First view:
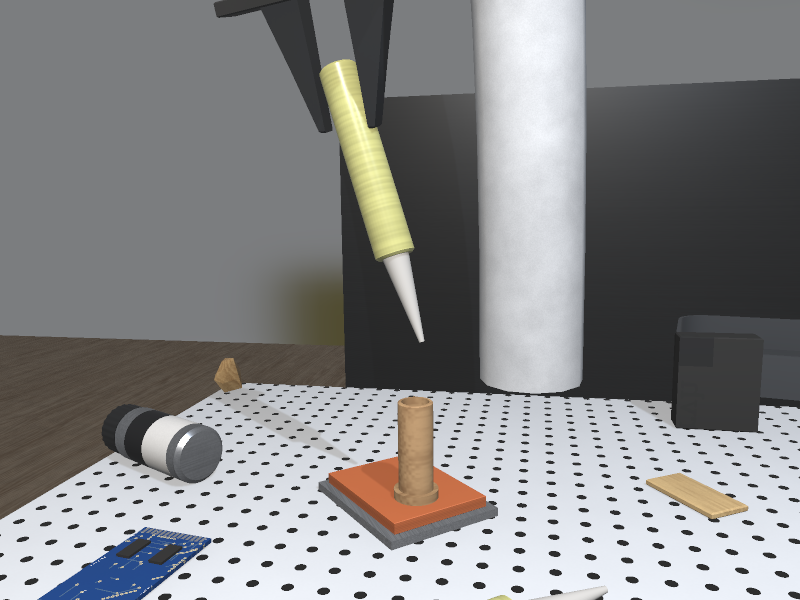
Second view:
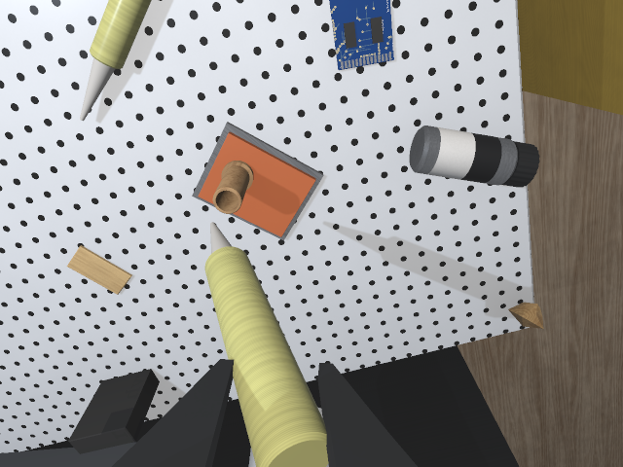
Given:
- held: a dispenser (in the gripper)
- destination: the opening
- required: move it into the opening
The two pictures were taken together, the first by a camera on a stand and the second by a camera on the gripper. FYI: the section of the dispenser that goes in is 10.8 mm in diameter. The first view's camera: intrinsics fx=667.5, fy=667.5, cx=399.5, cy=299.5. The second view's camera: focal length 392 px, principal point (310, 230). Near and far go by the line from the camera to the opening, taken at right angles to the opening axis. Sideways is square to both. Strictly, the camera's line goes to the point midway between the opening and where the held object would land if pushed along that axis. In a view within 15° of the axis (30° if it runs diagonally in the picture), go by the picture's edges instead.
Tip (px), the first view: (421, 341)
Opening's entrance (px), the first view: (415, 401)
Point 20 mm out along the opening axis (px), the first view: (414, 352)
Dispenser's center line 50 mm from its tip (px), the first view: (385, 221)
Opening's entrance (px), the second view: (227, 201)
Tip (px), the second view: (212, 224)
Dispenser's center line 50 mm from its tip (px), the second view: (234, 286)
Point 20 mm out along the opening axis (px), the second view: (220, 217)
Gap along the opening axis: 24.5 mm
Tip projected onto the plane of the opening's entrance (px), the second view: (222, 203)
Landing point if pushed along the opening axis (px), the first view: (422, 401)
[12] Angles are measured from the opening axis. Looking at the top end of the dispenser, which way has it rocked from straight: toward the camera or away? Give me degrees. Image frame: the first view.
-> Away from the camera, 10°
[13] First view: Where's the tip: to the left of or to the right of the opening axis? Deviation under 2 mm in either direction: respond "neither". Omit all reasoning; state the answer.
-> Right
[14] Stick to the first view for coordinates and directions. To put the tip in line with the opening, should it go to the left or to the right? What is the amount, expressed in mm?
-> Left, 2.8 mm
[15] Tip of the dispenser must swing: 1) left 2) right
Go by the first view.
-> 1
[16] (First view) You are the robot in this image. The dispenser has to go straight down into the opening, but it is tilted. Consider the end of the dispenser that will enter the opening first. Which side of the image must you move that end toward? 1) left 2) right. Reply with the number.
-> 1
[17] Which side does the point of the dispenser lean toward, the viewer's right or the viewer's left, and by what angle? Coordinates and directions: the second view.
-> The viewer's left, 18°
